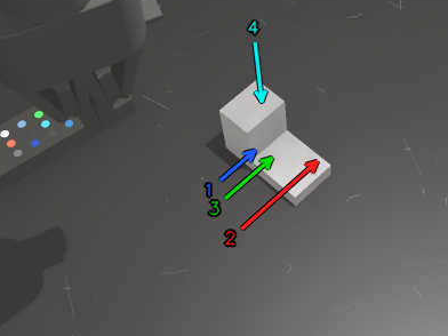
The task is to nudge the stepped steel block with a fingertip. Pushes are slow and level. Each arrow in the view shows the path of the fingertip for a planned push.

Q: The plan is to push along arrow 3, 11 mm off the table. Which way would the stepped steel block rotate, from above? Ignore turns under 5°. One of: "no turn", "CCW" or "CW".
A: CCW
